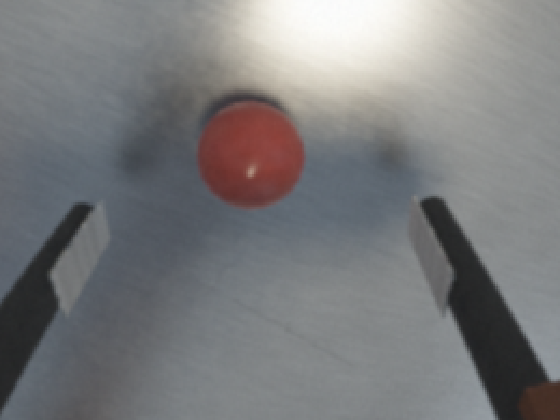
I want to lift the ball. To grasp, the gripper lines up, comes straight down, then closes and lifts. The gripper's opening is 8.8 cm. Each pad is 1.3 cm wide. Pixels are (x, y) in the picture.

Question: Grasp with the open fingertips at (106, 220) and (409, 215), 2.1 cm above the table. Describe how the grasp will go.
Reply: It slips out as the fingers close.
